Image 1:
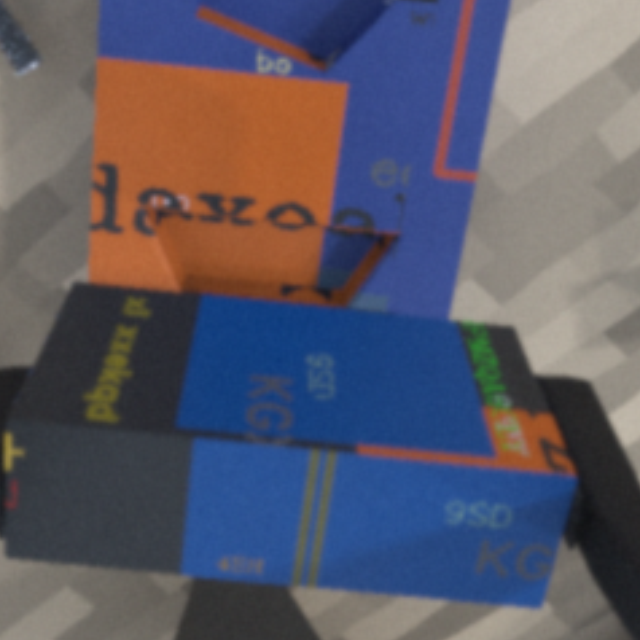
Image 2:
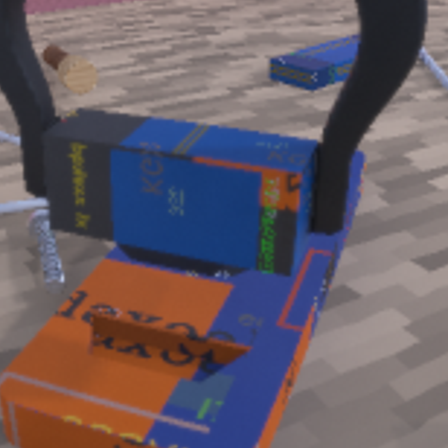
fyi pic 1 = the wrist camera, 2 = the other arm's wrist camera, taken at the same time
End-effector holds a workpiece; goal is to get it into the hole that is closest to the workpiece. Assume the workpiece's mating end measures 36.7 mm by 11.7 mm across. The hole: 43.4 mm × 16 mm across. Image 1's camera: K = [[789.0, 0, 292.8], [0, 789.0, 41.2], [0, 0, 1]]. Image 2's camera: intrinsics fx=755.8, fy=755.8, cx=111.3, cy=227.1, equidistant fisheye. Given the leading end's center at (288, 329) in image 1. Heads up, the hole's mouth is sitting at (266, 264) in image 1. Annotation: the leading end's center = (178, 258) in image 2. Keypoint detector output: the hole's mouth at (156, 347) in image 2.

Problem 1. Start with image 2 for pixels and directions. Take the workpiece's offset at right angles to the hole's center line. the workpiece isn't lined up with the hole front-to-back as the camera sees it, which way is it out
back, away from the camera
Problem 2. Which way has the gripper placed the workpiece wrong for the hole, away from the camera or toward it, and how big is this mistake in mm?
Away from the camera, 3 mm.
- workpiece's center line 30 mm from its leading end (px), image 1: (284, 512)
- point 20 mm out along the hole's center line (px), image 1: (261, 340)
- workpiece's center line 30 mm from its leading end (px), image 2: (178, 139)
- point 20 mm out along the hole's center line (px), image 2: (155, 279)
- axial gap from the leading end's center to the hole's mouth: 24 mm
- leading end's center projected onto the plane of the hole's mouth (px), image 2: (177, 339)
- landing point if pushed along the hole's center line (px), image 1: (290, 240)
